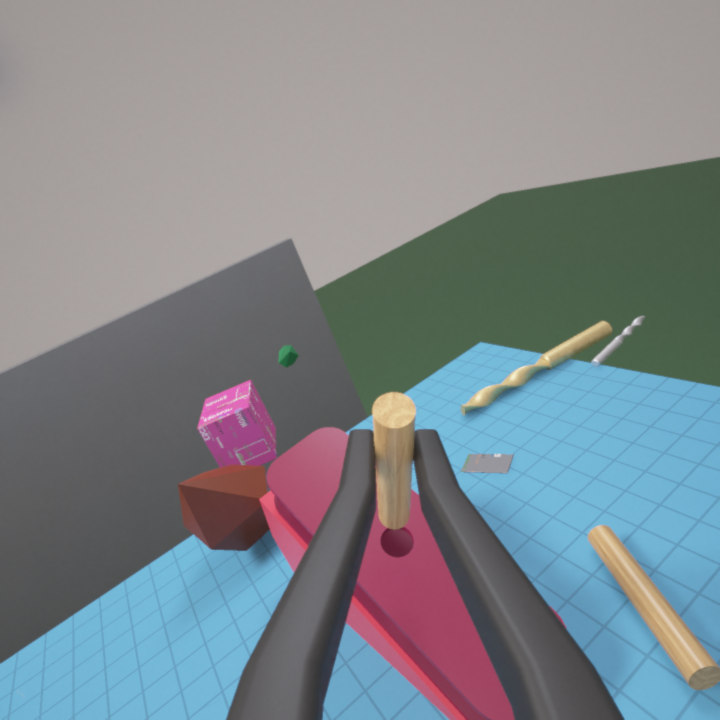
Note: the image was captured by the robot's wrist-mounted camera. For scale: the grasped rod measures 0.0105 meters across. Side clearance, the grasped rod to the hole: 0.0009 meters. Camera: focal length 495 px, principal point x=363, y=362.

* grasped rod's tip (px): x=394, y=514
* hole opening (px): x=397, y=540
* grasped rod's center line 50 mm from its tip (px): x=394, y=434
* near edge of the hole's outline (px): x=396, y=557
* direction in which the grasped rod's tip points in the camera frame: [0.05, 0.64, 0.76]
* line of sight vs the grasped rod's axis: 23°
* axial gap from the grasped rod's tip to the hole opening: 22 mm
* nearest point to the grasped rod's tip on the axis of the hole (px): x=397, y=510
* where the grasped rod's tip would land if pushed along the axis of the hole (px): x=393, y=544
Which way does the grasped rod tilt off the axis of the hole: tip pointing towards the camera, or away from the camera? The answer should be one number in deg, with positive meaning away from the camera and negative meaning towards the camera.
5
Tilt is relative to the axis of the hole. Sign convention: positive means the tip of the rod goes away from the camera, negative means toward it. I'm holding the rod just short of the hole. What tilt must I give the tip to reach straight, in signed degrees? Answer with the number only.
-5
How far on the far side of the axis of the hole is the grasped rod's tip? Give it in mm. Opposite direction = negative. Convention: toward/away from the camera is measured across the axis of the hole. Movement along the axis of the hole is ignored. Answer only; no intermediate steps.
-1
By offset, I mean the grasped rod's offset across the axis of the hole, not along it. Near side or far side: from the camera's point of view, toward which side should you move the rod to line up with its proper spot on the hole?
Far side
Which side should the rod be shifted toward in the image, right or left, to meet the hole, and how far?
Right, 1 mm
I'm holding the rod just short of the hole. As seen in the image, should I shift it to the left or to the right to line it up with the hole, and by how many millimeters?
To the right, 1 mm
